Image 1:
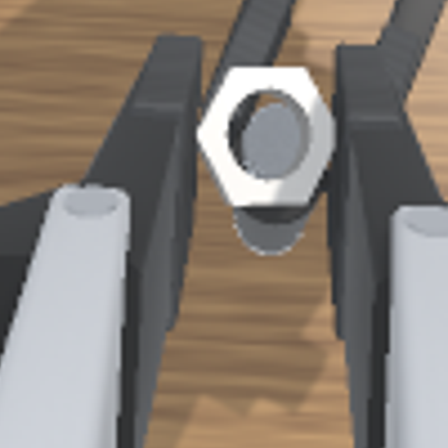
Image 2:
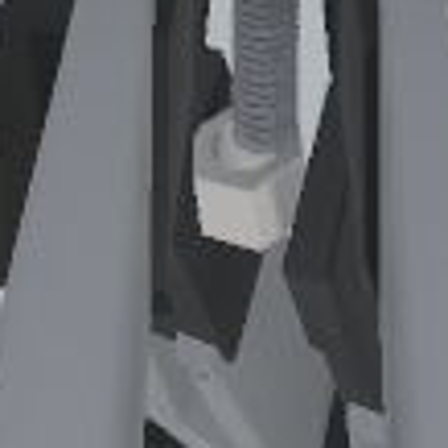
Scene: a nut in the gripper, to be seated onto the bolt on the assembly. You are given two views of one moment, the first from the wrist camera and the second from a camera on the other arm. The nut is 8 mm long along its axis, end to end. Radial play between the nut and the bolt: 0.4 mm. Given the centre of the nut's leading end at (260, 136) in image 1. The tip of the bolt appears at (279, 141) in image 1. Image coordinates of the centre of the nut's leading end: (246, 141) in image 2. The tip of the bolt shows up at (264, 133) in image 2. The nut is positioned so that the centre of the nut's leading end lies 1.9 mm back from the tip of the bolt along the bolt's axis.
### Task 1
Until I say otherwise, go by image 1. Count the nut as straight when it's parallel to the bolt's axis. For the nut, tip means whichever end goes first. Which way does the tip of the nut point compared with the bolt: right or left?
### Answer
Left
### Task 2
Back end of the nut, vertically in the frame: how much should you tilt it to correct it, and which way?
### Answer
5°, up
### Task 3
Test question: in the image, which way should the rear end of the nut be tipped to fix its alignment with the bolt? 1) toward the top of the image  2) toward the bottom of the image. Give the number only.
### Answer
1
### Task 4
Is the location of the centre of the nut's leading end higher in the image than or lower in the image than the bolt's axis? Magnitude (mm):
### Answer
0 mm
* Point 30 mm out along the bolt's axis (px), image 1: (285, 102)
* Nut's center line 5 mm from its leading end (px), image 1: (265, 134)
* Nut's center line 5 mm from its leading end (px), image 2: (252, 174)
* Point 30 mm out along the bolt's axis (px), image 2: (262, 336)
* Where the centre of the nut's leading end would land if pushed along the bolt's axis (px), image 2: (247, 129)
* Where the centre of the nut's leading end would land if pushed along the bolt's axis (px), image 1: (260, 138)
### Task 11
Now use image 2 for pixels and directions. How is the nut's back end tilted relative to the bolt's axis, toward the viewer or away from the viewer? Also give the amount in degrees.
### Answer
Away, 2°
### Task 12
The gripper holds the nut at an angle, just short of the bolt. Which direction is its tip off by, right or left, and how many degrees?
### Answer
Left, 9 degrees
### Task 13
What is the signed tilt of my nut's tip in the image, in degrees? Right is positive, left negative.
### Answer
-9°
